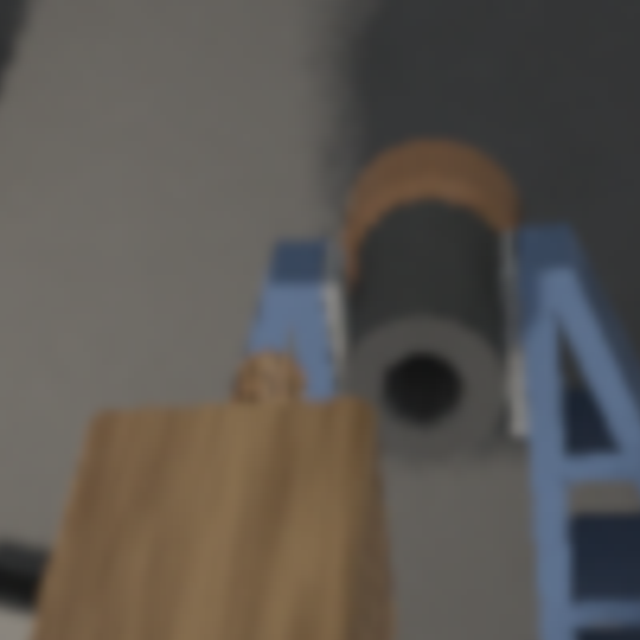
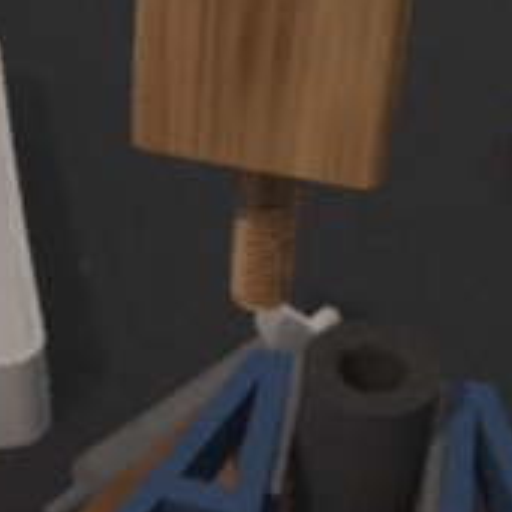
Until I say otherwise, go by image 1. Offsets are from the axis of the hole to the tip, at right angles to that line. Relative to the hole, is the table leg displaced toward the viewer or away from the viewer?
Toward the viewer

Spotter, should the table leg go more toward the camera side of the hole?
No

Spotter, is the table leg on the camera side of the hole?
Yes

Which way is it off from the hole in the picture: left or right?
Left
